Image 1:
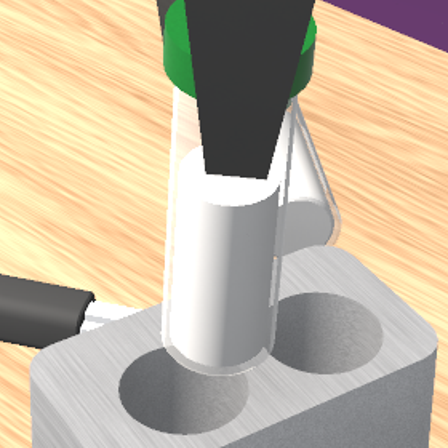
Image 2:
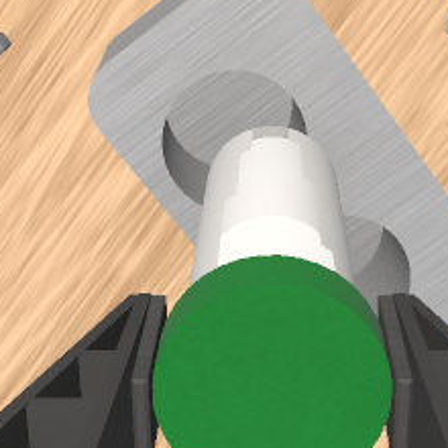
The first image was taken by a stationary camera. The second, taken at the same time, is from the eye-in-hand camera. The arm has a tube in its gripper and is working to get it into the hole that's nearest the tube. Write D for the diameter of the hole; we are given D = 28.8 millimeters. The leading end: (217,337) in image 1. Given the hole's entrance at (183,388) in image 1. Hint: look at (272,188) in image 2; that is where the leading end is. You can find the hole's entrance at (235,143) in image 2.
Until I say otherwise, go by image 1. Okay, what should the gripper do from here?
Swing the tube's rear end 2° left and 4° away from the camera, pivoting on its leading end. Shift the tube 7.3 mm left and 6.2 mm towards the camera. Then slide it straight in.
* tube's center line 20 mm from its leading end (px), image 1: (222,268)
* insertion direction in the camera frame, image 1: [-0.02, 0.91, 0.42]
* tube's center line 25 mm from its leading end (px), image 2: (272,233)
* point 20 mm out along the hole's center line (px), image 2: (239,169)
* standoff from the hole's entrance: 9.0 mm
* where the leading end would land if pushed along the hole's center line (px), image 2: (269,176)
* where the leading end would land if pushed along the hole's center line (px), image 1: (216,370)

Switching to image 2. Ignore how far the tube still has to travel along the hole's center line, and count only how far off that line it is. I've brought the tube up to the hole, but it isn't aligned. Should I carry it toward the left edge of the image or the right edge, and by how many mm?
The left edge, 6.7 mm

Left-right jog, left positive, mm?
6.7 mm

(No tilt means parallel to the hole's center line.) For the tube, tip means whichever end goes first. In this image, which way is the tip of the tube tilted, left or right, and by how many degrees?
Right, 4 degrees

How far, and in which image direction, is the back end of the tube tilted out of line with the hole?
4° to the left
